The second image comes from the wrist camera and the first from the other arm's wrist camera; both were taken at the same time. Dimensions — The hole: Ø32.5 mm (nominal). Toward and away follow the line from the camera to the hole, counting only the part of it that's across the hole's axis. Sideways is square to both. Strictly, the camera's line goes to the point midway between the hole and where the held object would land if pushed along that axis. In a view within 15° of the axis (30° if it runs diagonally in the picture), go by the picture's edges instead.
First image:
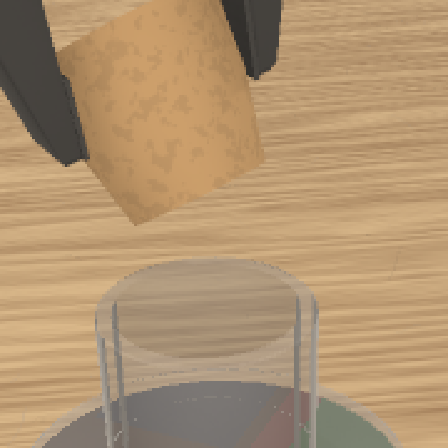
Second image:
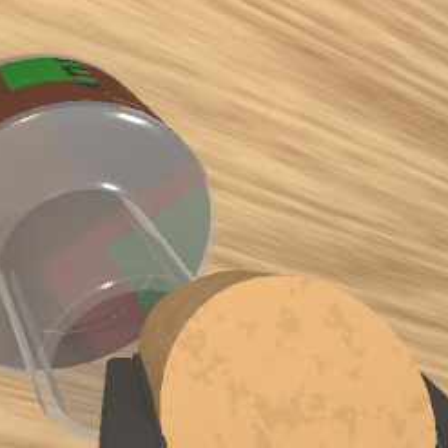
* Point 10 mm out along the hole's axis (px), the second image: [155, 405]
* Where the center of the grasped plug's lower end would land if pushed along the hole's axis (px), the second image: [173, 303]
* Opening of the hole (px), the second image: [132, 363]
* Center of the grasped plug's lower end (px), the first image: [200, 193]
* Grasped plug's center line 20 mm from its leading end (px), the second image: [263, 395]
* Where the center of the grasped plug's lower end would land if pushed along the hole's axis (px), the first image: [203, 268]

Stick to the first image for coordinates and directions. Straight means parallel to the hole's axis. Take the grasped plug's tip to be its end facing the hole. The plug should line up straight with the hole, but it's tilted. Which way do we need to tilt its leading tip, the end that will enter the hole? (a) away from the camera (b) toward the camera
a

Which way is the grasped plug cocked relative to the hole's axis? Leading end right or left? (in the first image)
Right

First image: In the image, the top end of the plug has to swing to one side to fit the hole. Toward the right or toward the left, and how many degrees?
Toward the right, 23°

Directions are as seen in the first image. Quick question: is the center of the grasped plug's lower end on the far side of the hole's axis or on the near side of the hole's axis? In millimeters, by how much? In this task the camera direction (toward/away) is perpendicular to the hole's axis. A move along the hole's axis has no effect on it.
14 mm to the far side

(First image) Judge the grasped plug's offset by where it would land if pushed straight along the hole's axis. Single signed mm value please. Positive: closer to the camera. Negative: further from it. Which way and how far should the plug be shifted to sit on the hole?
14
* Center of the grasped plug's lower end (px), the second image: [213, 361]
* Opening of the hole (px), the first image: [205, 308]
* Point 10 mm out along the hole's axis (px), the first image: [203, 255]
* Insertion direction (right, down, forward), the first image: [0.04, 0.80, 0.60]

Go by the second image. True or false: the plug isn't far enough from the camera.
True
